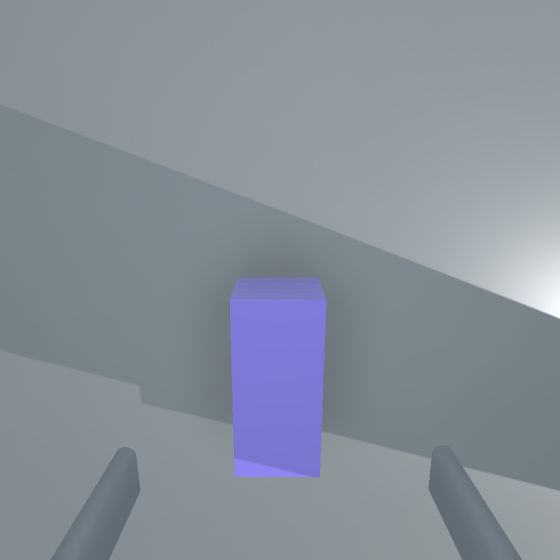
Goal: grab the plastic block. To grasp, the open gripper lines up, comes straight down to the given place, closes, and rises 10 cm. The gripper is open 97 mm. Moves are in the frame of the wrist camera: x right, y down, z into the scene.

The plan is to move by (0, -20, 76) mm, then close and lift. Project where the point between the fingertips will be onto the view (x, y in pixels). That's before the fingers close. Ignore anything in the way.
(282, 361)

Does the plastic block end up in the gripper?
Yes

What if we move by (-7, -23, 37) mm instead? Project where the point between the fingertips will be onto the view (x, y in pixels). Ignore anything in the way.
(267, 372)

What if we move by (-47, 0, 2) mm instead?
(147, 465)

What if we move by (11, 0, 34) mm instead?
(309, 429)

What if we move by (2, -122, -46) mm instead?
(294, 9)
